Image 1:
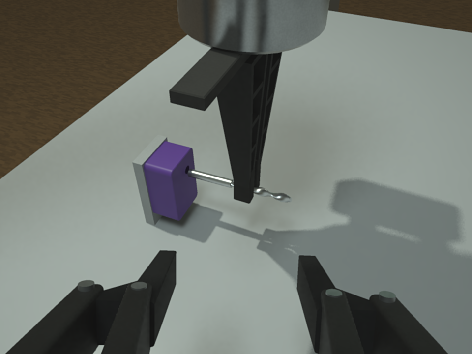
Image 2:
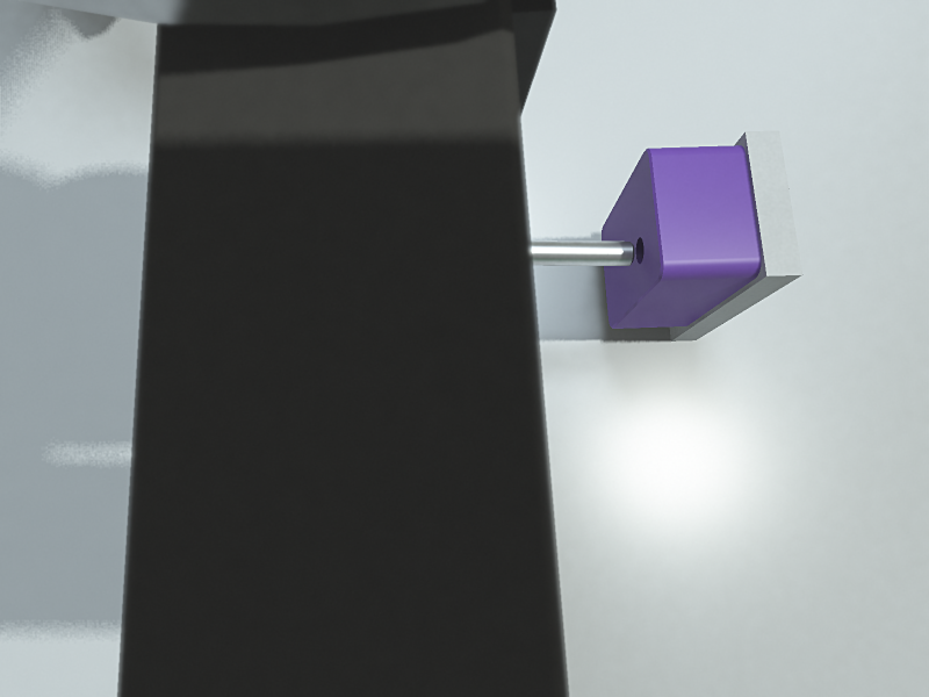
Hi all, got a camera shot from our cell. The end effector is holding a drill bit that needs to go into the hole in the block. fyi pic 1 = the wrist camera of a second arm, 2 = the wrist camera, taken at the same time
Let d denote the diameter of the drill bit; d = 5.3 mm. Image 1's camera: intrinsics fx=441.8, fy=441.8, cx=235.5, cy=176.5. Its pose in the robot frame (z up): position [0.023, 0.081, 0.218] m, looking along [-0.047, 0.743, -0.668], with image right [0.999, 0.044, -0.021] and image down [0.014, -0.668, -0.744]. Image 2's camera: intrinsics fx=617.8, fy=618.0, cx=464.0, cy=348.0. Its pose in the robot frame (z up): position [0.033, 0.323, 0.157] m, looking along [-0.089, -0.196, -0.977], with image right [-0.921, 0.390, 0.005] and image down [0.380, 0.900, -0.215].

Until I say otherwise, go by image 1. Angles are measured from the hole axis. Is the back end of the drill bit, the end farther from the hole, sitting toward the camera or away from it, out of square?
Toward the camera

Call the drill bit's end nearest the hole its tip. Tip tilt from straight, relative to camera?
3° away from the camera.

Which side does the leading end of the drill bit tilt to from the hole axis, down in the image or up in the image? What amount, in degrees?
down, 1°

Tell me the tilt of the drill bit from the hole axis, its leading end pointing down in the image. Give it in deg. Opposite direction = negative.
1

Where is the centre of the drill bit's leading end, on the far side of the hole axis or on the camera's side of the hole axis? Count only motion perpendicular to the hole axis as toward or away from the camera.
far side

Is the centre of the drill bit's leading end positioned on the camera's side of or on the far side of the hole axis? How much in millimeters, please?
far side, 1 mm

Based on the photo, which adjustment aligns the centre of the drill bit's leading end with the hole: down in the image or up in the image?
up

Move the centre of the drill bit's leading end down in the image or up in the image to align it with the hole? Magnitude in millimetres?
up, 1 mm

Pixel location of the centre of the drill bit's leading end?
x=189, y=172

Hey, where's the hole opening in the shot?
x=187, y=169

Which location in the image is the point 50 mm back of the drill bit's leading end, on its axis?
x=261, y=191

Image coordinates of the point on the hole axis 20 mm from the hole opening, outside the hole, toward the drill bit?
x=215, y=177

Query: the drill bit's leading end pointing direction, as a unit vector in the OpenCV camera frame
[-0.91, -0.24, 0.35]

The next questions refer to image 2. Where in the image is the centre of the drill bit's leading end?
x=631, y=253

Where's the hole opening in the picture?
x=639, y=250

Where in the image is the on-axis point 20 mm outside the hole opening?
x=546, y=253

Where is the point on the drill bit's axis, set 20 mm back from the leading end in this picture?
x=539, y=253

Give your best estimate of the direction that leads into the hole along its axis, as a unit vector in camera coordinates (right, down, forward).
[1.00, -0.03, 0.01]

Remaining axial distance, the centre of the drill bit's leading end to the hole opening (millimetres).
1 mm

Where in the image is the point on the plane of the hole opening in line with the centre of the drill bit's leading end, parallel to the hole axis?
x=637, y=253

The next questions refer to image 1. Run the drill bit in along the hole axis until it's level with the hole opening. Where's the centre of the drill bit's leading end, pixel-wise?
x=187, y=172

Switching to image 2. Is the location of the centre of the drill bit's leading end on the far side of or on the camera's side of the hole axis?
far side
